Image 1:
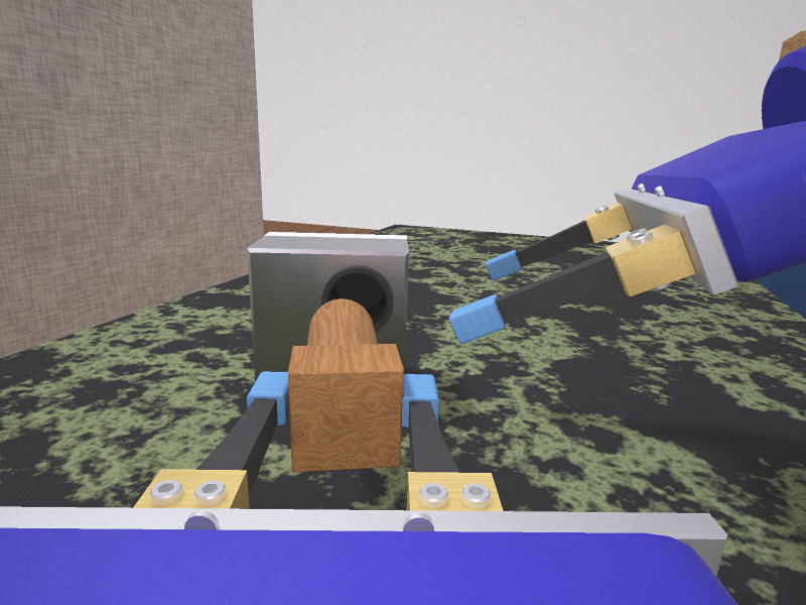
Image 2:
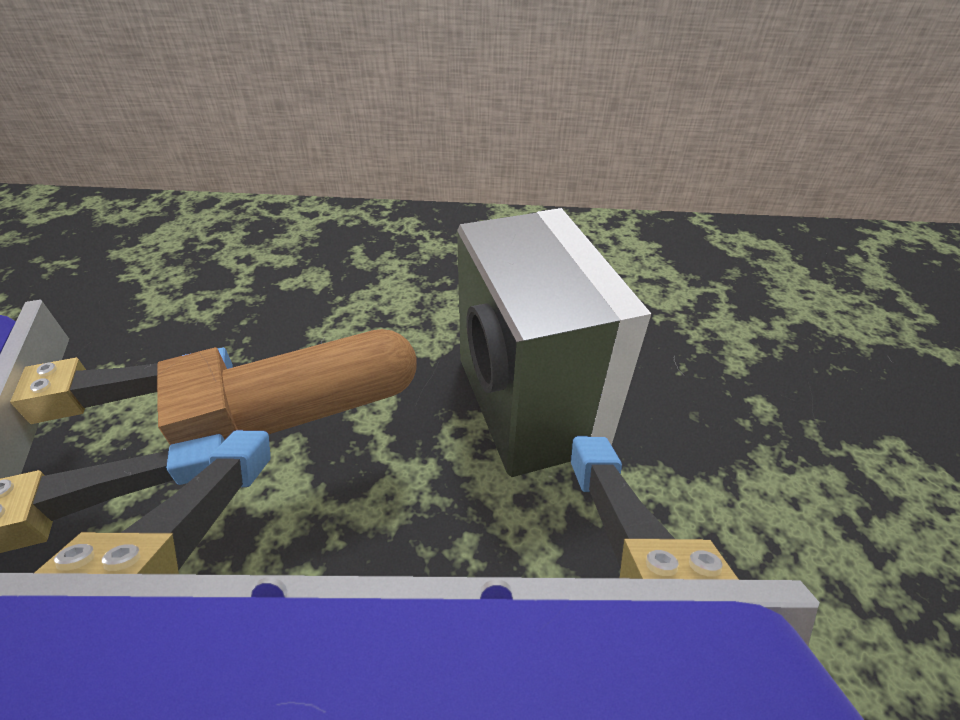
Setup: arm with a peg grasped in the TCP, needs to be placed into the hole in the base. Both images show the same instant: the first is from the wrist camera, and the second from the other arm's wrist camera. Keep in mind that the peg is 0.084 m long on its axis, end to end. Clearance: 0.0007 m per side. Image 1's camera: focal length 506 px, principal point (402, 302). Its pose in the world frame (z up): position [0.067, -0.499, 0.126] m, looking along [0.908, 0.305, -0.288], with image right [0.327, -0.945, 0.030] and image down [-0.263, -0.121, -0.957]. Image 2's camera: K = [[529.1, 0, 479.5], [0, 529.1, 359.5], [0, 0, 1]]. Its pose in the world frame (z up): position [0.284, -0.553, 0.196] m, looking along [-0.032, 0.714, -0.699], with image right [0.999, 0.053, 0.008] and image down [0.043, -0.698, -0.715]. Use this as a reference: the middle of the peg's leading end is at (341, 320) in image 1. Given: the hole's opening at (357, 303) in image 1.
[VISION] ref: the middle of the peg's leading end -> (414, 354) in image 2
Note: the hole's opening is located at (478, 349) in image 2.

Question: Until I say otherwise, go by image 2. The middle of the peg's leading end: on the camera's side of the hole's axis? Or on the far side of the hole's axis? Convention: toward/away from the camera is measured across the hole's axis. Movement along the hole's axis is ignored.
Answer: far side

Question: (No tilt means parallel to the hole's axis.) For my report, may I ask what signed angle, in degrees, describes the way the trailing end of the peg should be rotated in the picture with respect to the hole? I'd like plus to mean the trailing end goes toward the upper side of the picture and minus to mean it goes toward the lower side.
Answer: +4°

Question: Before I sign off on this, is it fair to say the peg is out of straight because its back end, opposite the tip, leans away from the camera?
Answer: No

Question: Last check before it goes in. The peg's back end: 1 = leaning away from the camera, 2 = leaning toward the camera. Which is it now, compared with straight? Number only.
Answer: 2
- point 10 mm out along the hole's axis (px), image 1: (356, 309)
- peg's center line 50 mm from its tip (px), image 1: (343, 369)
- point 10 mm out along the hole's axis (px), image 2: (453, 355)
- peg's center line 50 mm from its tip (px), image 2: (280, 392)
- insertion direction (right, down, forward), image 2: [0.95, -0.20, 0.22]
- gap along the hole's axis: 24 mm
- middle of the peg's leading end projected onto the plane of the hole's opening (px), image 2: (474, 341)
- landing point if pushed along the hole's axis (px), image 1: (346, 304)
